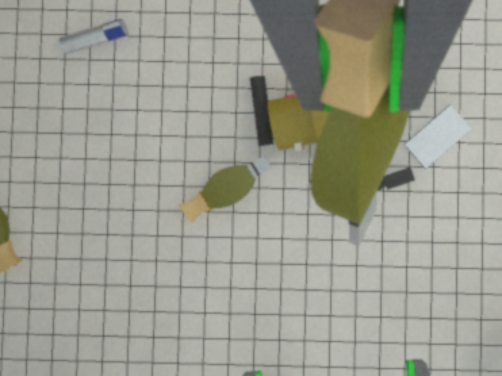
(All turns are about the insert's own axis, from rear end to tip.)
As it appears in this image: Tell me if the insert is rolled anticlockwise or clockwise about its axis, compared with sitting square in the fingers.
clockwise
